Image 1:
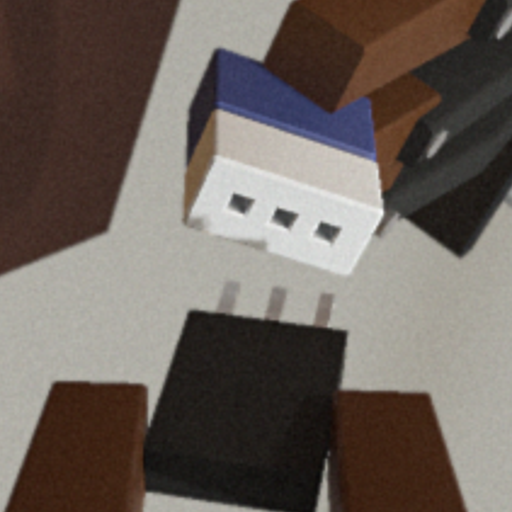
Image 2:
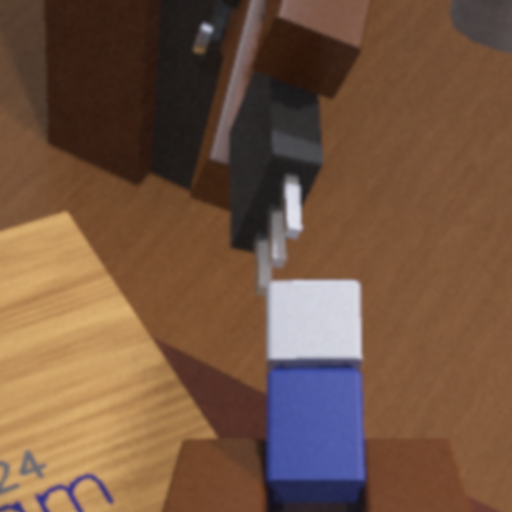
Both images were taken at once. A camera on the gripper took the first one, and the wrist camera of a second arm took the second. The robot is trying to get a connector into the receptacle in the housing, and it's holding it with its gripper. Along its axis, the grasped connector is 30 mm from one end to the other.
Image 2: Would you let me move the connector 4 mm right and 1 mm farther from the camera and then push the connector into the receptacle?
Not yet. Swing the connector's tail end 10° closer to the camera, pivoting on its leading end. Roll it 20° clockwise, as seen from its tail end. Then make that move, and push it straight in.
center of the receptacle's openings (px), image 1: [282, 219]
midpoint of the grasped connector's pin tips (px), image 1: [279, 292]
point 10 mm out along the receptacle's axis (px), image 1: [284, 276]
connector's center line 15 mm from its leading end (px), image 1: [255, 381]
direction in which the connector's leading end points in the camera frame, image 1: [0.22, -0.64, 0.74]
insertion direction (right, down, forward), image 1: [0.04, -0.68, 0.73]
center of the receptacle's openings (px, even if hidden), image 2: [312, 325]
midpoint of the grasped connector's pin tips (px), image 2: [277, 262]
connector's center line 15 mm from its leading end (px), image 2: [273, 170]
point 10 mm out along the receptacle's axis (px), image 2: [311, 250]
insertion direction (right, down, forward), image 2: [-0.02, 0.92, -0.40]
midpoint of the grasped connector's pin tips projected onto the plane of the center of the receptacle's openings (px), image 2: [277, 320]
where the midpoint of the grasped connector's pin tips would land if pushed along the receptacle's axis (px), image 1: [278, 249]

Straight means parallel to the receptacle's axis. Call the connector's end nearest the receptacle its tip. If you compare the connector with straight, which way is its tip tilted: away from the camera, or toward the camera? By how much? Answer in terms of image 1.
Away from the camera, 3 degrees
